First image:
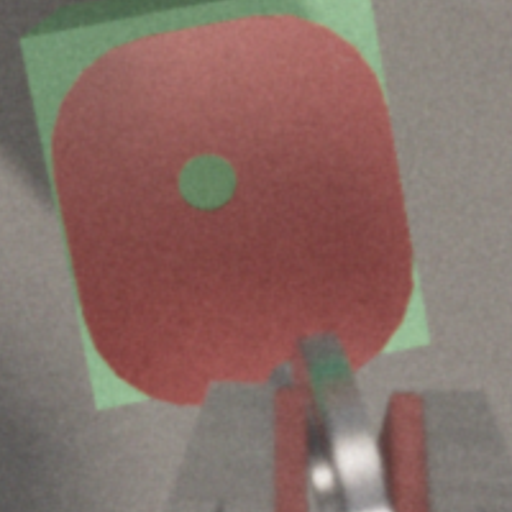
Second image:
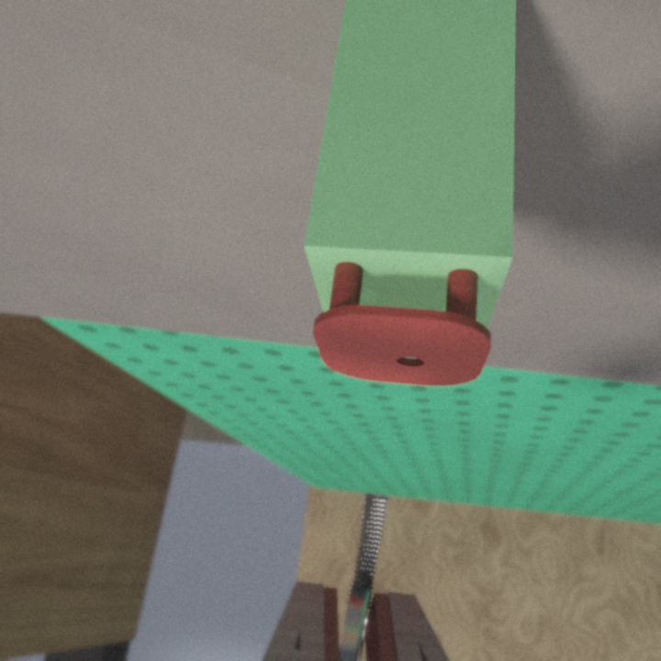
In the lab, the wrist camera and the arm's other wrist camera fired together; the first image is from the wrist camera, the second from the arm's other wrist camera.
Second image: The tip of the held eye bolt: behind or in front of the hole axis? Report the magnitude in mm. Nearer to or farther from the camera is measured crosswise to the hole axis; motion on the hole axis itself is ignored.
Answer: In front, 11.8 mm
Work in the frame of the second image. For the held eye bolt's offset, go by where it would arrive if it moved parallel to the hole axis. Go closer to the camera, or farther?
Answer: Farther.
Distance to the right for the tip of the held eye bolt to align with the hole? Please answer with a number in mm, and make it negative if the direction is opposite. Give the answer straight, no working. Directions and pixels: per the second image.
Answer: 3.5
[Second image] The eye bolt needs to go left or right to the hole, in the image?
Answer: Right
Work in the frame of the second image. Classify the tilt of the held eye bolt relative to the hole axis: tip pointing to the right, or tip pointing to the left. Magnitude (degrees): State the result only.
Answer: Right, 4°
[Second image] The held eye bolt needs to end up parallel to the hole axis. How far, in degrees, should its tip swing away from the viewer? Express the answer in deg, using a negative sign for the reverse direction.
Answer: 1
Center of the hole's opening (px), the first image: (207, 183)
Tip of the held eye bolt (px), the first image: (291, 385)
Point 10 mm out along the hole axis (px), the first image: (211, 201)
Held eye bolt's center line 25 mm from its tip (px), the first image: (352, 490)
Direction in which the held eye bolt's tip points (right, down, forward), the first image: [-0.12, -0.12, 0.99]
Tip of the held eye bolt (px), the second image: (376, 495)
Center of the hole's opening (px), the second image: (410, 361)
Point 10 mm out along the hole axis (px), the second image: (405, 414)
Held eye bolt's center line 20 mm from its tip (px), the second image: (353, 642)
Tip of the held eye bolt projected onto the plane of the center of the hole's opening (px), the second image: (392, 336)
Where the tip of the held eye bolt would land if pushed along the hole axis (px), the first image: (267, 305)
